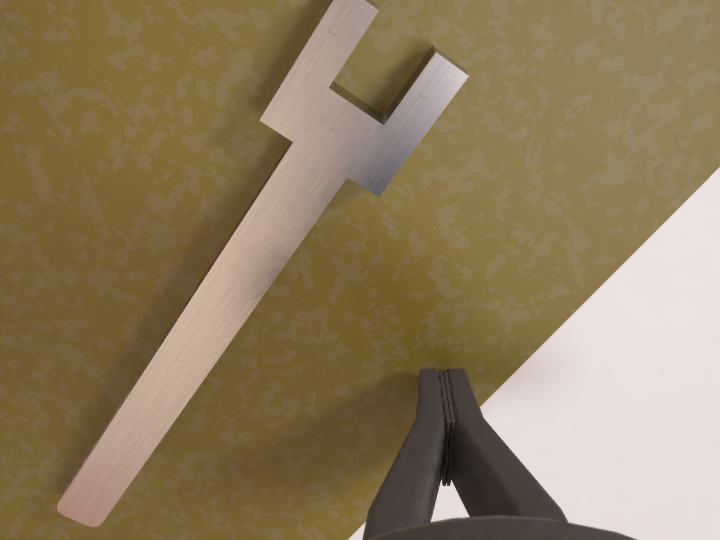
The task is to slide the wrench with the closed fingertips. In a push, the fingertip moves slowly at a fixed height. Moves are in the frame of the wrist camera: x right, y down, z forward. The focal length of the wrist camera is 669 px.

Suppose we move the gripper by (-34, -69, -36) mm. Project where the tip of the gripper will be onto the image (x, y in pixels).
(298, 99)

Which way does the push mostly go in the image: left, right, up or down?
up

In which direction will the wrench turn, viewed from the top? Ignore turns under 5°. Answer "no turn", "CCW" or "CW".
CCW

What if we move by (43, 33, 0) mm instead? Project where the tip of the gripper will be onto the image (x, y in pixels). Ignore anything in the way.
(605, 526)
